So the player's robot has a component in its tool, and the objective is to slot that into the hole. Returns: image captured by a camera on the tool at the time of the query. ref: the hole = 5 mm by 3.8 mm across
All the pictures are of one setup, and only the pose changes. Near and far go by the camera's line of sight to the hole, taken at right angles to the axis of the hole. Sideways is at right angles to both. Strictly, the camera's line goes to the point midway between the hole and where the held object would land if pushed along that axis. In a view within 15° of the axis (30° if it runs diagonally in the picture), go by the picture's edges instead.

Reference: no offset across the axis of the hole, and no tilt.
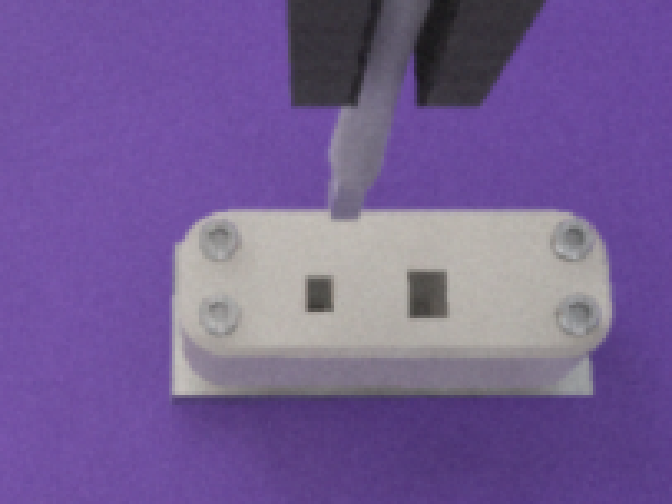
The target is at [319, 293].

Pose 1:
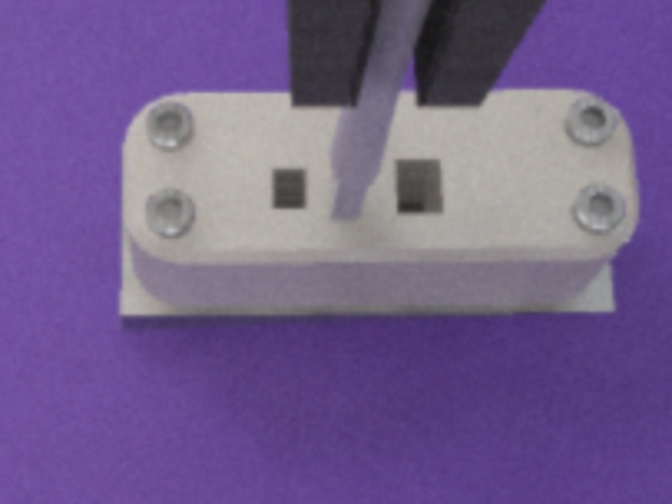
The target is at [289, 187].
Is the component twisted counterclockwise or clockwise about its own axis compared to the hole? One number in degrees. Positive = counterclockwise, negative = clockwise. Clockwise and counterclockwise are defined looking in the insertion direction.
-1
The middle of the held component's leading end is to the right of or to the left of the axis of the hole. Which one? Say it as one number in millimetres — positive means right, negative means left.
6.4
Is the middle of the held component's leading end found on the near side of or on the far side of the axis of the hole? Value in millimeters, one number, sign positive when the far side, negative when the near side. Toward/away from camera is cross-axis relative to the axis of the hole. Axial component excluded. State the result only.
-0.7
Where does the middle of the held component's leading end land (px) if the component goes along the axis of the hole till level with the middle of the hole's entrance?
[343, 203]

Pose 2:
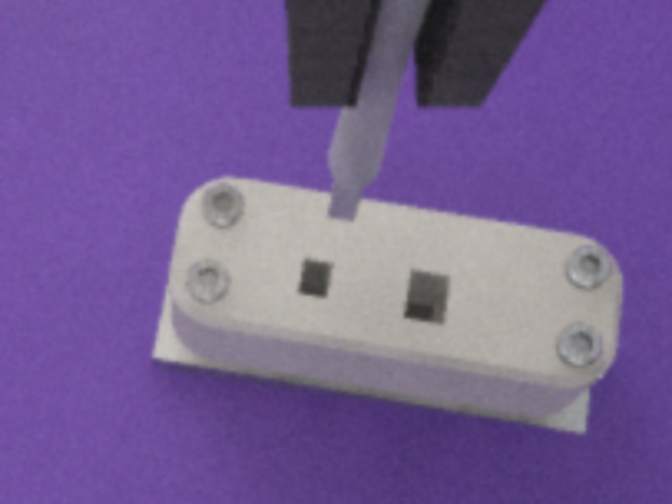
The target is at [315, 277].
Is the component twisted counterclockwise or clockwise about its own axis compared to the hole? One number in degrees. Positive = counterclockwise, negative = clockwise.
-1
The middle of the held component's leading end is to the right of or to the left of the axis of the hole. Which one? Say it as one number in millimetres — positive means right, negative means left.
0.9
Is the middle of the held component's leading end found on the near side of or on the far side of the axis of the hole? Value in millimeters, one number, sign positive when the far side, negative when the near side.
0.8
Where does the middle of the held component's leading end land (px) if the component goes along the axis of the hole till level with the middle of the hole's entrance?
[323, 274]

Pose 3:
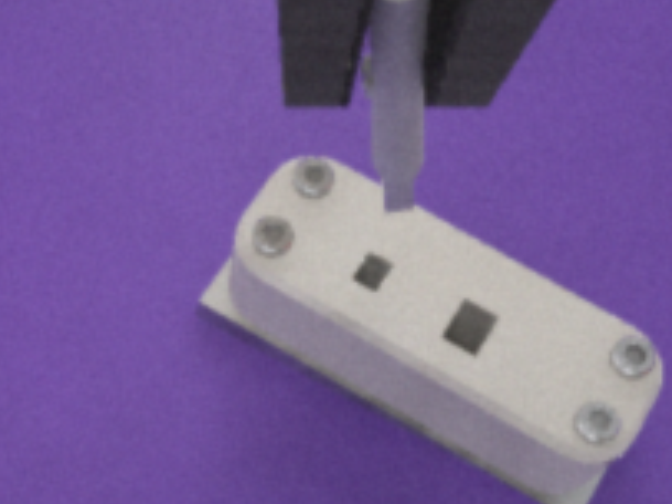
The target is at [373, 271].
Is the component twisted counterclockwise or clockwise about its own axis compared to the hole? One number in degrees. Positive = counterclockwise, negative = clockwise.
36
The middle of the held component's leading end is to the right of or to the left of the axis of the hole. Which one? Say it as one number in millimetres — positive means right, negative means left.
-0.8
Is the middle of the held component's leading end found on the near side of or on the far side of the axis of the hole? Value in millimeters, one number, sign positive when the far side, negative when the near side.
-3.2
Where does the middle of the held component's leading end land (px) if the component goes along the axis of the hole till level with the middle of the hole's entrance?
[359, 288]

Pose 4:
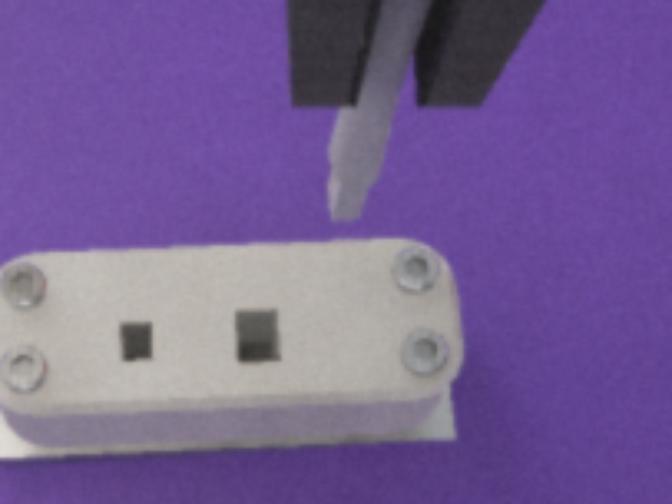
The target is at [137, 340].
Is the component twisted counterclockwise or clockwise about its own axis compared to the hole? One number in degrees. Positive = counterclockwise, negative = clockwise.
1
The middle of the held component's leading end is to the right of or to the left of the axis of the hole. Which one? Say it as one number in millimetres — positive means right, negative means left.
23.3
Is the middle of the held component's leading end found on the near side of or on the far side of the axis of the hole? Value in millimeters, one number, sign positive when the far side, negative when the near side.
13.9
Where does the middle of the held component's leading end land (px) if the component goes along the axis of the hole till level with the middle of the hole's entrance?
[330, 254]

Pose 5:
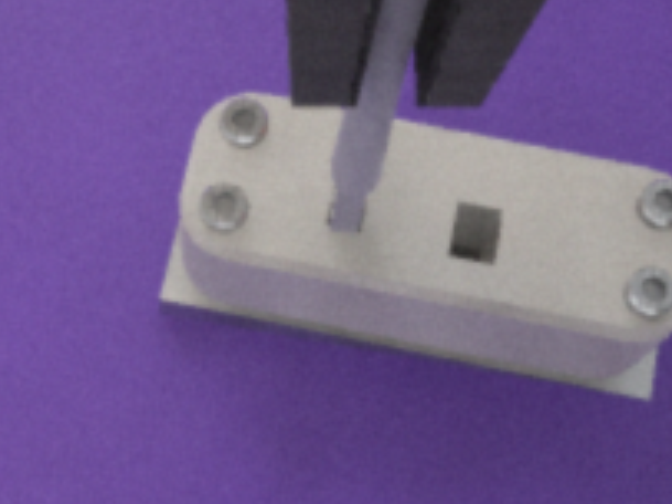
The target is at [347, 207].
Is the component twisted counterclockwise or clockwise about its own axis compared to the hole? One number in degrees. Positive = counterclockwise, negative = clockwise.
4
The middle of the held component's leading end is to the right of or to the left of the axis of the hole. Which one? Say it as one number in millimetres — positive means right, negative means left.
-0.1
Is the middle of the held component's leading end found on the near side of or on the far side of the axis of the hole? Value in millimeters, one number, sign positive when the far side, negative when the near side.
-1.3
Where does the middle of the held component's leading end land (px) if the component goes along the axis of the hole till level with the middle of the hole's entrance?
[344, 217]

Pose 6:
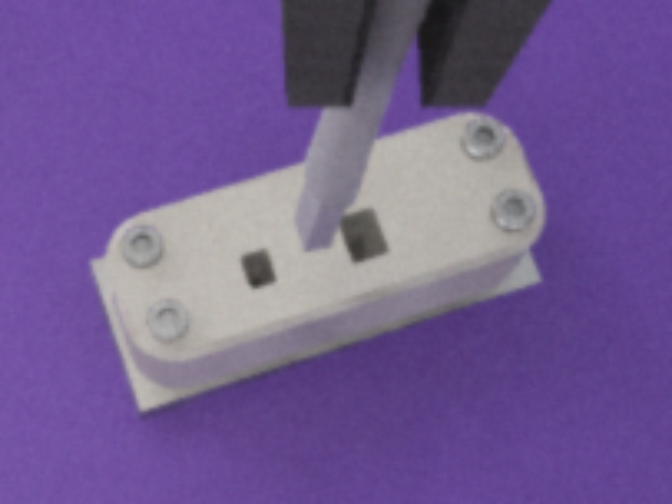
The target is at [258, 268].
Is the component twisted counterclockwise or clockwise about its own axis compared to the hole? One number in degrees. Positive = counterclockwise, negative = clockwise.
-5
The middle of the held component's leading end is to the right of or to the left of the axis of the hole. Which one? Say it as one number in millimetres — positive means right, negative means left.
5.6
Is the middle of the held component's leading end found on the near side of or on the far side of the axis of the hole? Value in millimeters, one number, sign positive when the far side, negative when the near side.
-3.7
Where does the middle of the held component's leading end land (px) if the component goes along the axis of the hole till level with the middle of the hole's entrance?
[293, 302]

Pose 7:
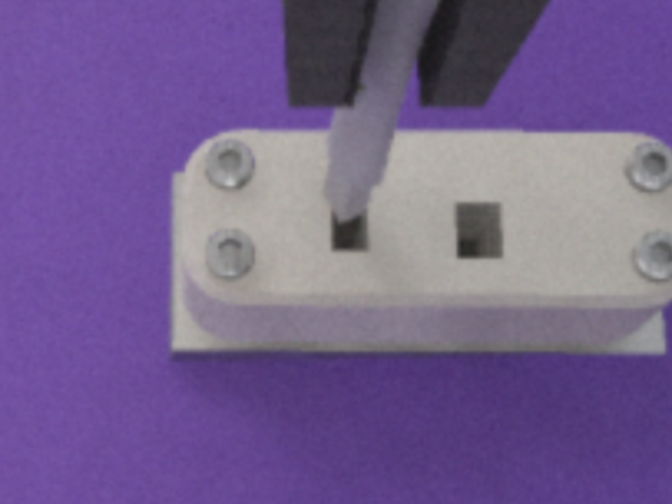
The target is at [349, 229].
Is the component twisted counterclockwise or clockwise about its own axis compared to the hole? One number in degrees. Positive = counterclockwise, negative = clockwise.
27
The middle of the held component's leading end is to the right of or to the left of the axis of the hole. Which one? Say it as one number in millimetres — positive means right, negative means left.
-1.7
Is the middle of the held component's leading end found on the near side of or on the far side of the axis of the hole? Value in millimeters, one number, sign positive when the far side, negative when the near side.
2.6
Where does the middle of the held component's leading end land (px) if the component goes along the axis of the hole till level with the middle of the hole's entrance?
[342, 205]
